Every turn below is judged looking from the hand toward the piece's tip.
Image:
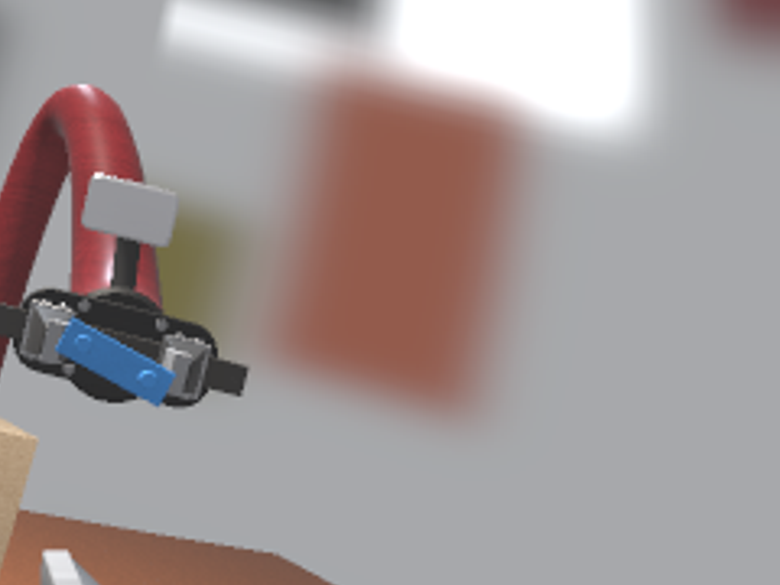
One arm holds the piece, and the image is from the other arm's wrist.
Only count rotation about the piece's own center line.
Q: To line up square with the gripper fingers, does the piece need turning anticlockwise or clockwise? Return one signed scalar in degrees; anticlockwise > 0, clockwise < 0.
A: -14
